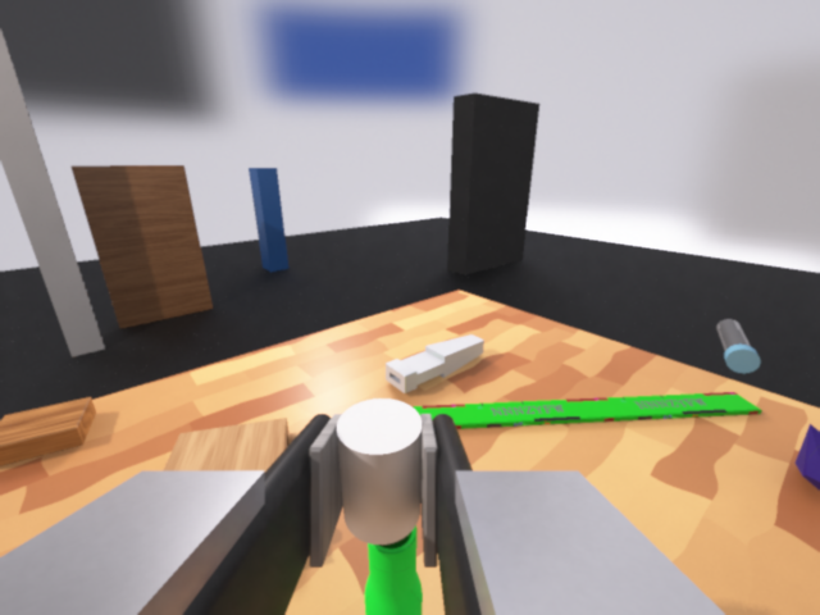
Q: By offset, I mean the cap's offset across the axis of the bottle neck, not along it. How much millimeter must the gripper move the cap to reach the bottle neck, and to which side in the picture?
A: 2.1 mm to the right
